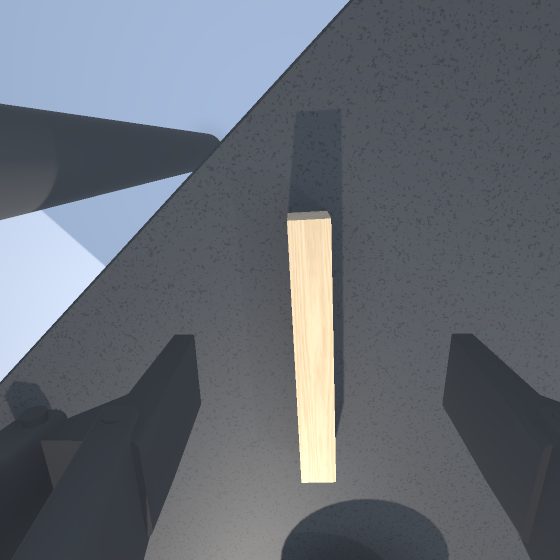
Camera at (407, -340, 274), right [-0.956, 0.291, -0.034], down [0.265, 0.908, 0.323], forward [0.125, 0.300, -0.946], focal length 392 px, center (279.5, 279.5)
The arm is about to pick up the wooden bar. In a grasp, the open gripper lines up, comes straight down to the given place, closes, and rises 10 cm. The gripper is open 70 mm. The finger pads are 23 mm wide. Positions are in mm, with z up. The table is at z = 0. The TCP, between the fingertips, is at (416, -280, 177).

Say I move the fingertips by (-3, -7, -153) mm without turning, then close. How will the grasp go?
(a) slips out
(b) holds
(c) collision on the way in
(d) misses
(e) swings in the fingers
b

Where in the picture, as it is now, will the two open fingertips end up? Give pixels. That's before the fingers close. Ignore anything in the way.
(252, 232) and (361, 231)
